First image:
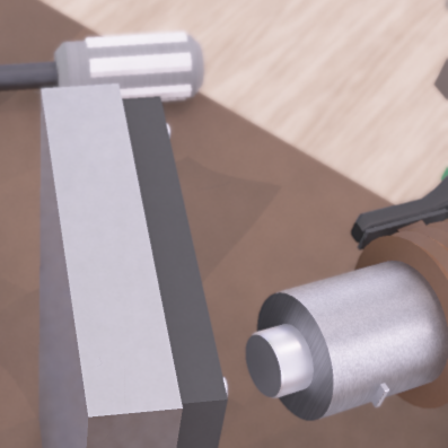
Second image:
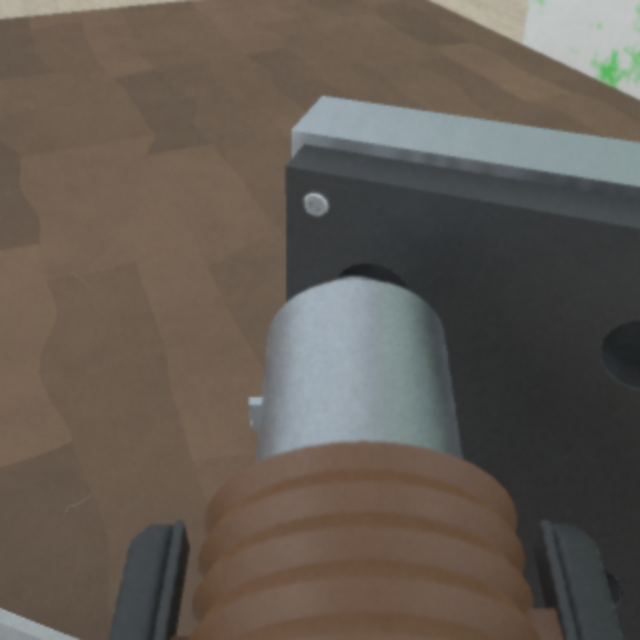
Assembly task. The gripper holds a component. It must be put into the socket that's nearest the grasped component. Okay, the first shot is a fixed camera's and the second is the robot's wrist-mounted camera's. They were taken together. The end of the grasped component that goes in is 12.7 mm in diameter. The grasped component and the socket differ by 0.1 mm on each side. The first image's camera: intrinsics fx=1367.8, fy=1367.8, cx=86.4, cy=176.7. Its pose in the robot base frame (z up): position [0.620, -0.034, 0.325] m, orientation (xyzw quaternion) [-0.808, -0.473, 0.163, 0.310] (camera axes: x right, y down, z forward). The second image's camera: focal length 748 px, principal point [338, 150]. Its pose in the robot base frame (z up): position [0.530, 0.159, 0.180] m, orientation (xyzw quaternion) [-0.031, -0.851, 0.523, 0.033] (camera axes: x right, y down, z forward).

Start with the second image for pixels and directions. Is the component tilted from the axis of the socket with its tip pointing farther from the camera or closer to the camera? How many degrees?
3° closer
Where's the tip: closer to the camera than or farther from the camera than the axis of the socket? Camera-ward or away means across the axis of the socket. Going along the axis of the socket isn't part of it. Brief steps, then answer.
The second image: tip at [354, 305], socket at [372, 297]
The first image: tip at [263, 365], socket at [200, 391]
Let g be the gap along the axis, d the offset away from the second image's camera, and s the offset to the right in the second image
s ≈ -2.0 mm
In the second image it looks 2.2 mm out along the axis: 0.64 g + 0.77 d + 0.01 s = 2.2
In the first image it looks 12.1 mm out along the axis: 0.99 g - 0.11 d - 0.13 s = 12.1
Solving: g = 11.2 mm, d = -6.5 mm
Answer: closer
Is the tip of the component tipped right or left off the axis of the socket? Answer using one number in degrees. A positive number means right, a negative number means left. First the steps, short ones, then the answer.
Tip at [354, 305]
30 mm back along its center line: [359, 499]
If it were straight, that would be at [279, 462]
The difference has a component of 89.1 px right
At about 8.78 px/mm, that's 89.1 / 8.78 = 10.1 mm
Its back end leans asin(10.1 / 30) = 20° that way, so its tip points left
Answer: -20
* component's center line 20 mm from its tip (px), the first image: [349, 339]
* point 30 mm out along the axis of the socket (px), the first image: [353, 377]
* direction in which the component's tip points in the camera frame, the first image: [-0.89, 0.20, -0.41]
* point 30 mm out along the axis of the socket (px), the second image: [311, 431]
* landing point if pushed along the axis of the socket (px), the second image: [375, 263]
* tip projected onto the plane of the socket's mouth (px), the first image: [203, 371]
